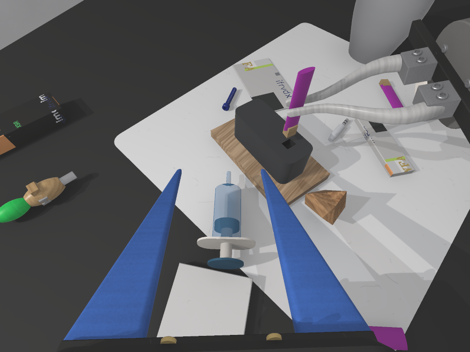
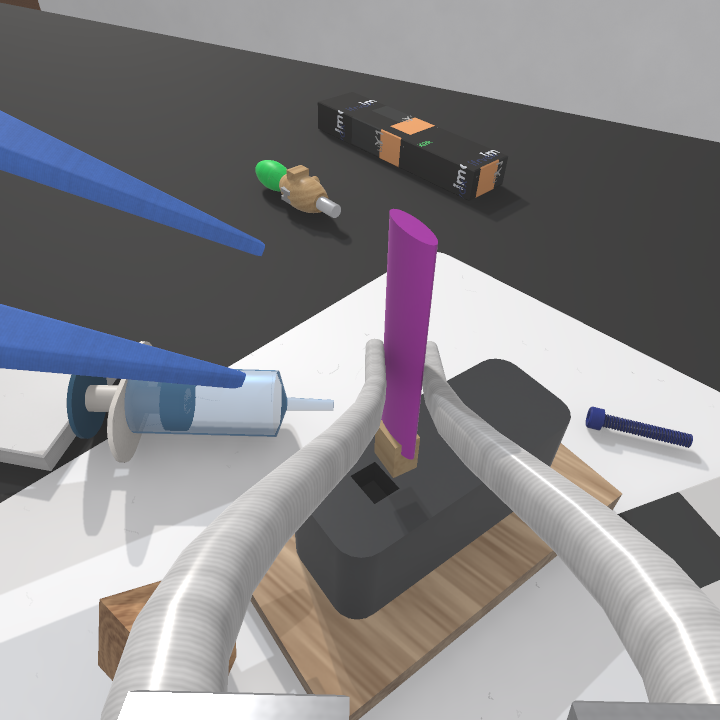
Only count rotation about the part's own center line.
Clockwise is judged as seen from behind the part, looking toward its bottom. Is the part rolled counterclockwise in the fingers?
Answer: Yes
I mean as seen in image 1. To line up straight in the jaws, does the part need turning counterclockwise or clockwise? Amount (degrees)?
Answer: 30° clockwise
